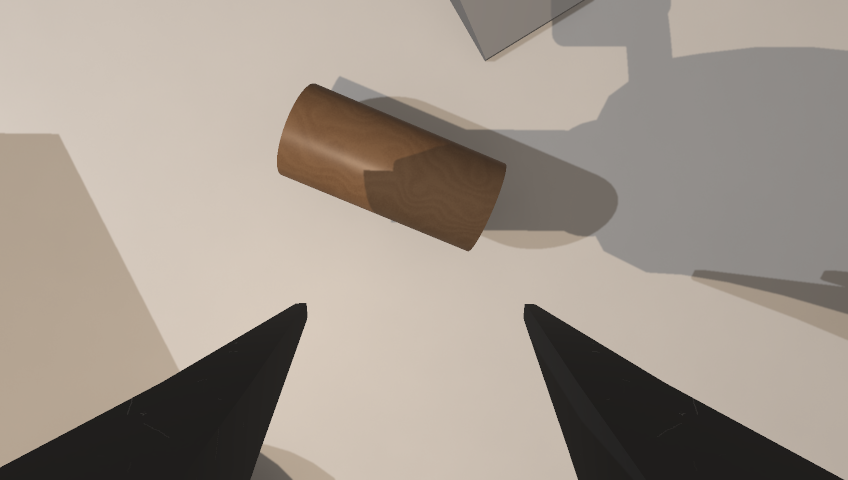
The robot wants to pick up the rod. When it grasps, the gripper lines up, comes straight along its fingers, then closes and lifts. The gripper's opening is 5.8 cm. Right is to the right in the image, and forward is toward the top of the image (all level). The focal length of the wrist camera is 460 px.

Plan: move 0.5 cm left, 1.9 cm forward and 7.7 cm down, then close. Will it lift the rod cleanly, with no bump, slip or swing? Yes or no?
No

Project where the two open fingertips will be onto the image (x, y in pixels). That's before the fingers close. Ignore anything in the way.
(336, 225) and (471, 226)

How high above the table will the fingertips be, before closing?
2.6 cm

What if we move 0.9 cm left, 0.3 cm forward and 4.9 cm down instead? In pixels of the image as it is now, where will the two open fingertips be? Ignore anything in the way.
(312, 272) and (468, 273)

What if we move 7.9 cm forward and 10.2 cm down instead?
(354, 96) and (477, 98)

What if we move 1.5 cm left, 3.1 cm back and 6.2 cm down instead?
(308, 350) and (450, 350)

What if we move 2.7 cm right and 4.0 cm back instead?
(410, 452) and (620, 451)
